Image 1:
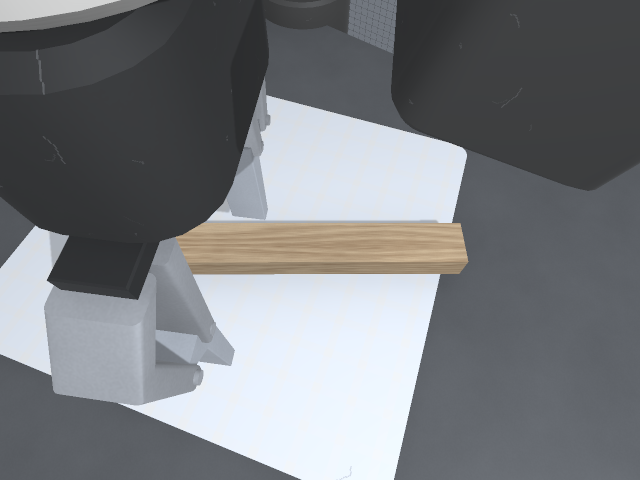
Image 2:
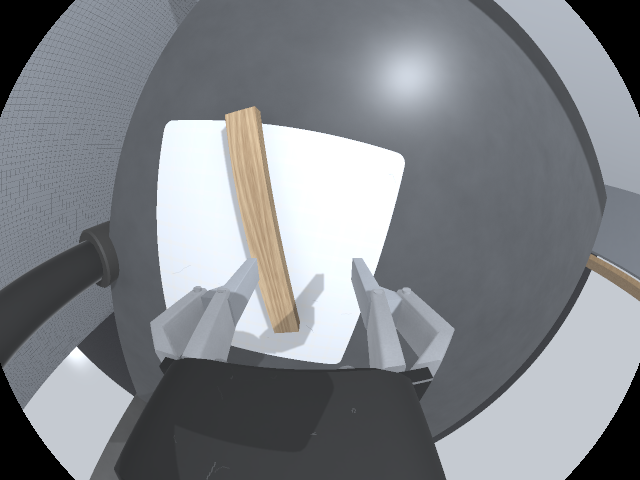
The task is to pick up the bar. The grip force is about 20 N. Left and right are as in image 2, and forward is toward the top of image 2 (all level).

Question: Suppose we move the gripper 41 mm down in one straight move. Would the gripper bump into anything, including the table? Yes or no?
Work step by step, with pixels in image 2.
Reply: Path of the gripper's tip: (304, 269) to (307, 249)
Height above the table: 47 mm to 6 mm
After 31 mm, a finger hits the bar at (258, 244).
Answer: Yes
